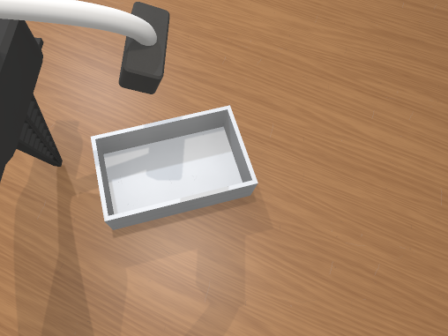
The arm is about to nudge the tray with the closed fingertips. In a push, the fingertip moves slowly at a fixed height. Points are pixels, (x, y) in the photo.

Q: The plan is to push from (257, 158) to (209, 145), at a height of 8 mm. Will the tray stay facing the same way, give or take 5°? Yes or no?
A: No
